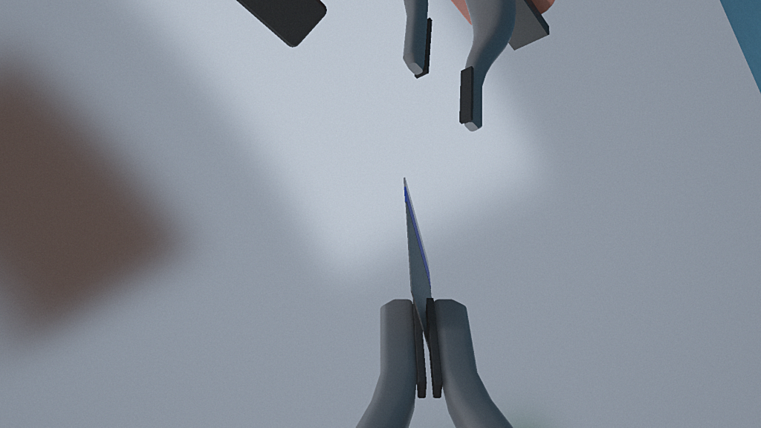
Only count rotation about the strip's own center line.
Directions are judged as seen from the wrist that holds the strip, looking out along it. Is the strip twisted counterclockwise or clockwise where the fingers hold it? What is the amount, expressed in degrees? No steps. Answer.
14.4° counterclockwise
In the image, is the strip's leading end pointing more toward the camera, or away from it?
Away
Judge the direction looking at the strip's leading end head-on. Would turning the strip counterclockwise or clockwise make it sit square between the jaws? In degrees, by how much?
14.4° counterclockwise
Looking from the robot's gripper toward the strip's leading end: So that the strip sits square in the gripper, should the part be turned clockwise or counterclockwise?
Clockwise
